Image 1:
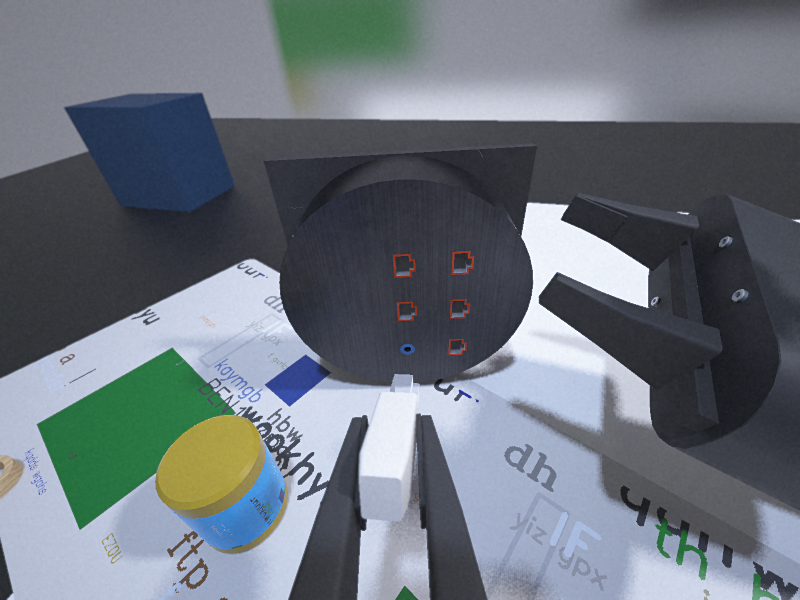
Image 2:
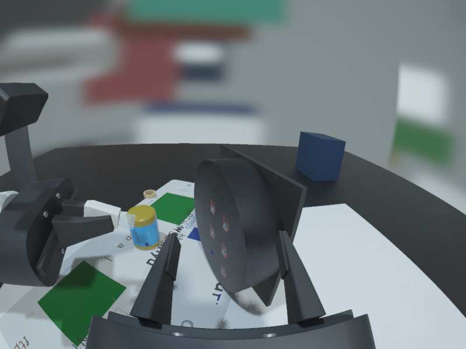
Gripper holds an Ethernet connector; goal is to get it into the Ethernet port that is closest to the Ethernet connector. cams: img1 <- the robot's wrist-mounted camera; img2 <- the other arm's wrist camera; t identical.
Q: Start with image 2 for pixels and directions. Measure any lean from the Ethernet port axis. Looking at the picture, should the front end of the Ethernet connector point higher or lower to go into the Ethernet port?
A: higher
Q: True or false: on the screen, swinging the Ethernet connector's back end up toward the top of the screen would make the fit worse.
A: True
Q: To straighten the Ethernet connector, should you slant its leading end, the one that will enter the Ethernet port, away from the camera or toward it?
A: toward
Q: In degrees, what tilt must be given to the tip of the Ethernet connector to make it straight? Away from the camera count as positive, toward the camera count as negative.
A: -6°
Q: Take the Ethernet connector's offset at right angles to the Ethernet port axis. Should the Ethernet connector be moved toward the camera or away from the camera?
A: toward the camera
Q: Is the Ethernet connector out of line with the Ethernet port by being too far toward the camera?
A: No
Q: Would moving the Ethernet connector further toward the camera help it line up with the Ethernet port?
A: Yes
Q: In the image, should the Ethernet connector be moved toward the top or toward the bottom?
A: Top
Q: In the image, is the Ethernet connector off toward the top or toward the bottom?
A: Bottom
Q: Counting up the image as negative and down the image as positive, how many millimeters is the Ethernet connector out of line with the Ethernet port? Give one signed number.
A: +3.0 mm
